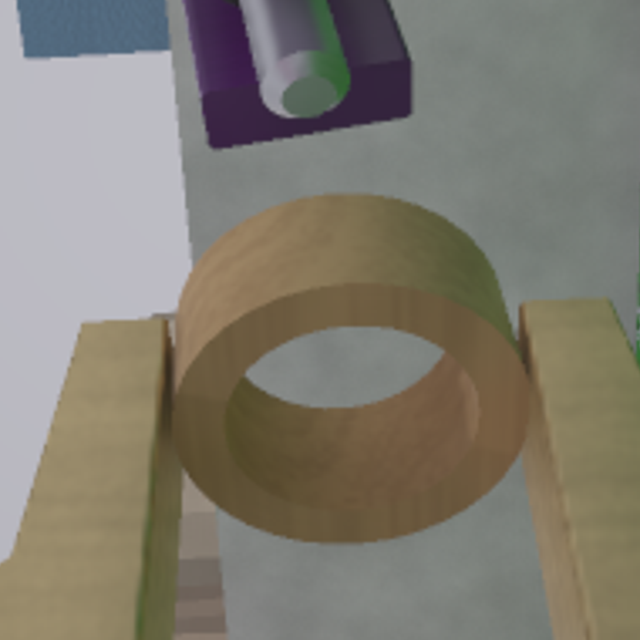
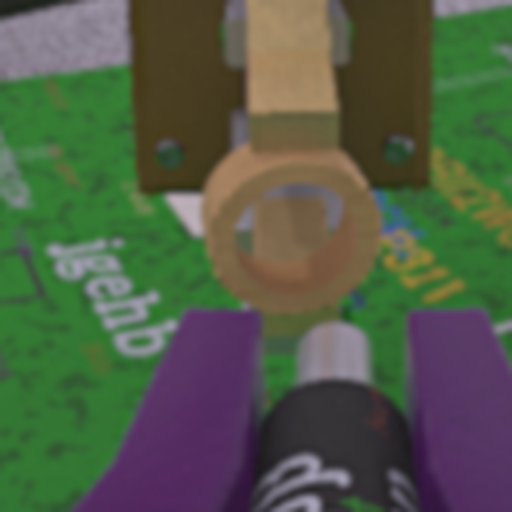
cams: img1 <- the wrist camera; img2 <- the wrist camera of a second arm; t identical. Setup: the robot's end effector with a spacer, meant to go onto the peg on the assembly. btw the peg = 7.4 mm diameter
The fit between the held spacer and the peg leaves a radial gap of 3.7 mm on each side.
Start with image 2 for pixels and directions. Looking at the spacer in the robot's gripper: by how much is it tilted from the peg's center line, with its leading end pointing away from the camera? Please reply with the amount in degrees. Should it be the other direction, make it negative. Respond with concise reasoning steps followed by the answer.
Leading end at (296, 239)
10 mm back along its center line: (282, 206)
If it were straight, that would be at (299, 213)
The difference has a component of 6.7 px toward the camera
At about 7.41 px/mm, that's 6.7 / 7.41 = 0.9 mm
Its back end leans asin(0.9 / 10) = 5° that way, so its leading end points away from the camera
Answer: 5

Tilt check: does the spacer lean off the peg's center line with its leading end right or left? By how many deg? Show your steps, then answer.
Leading end at (296, 239)
10 mm back along its center line: (282, 206)
If it were straight, that would be at (299, 213)
The difference has a component of 17.2 px left
At about 8.02 px/mm, that's 17.2 / 8.02 = 2.1 mm
Its back end leans asin(2.1 / 10) = 12° that way, so its leading end points right
Answer: 12° right

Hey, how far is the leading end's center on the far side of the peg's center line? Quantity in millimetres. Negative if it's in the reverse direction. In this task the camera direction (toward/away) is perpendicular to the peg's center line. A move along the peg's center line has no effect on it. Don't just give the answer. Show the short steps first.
Image 2: leading end at (296, 239), peg at (334, 349)
Image 1: leading end at (338, 323), peg at (308, 97)
Let g be the gap along the axis, d the offset away from image 2's camera, and s the offset to the right in image 2
s ≈ -4.6 mm
In image 2 it looks 13.2 mm out along the axis: 0.42 g - 0.91 d - 0.04 s = 13.2
In image 1 it looks 14.5 mm out along the axis: 0.69 g + 0.07 d + 0.72 s = 14.5
Solving: g = 26.0 mm, d = -2.3 mm
Answer: -2.3

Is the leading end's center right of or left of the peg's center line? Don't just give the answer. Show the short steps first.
Leading end at (296, 239), peg at (334, 349)
Gap along the axis ≈ 25.9 mm
Pushed straight on, it lands at (289, 326)
Its miss has a component of 46.3 px left
Scale that way ≈ 10.14 px/mm
Offset = 46.3 / 10.14 = 4.6 mm
Answer: left
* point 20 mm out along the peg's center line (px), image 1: (360, 288)
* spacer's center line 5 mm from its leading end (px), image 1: (345, 378)
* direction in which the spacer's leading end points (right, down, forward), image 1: [-0.02, -0.53, 0.85]
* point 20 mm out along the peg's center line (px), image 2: (334, 277)
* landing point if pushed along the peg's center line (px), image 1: (273, 61)

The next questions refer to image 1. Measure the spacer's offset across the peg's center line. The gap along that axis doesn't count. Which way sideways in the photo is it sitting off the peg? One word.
left

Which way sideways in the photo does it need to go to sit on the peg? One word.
right

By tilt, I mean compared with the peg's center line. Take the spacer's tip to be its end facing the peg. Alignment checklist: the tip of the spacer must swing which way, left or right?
left

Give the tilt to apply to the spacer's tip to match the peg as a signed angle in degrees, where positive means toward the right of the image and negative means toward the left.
-4°
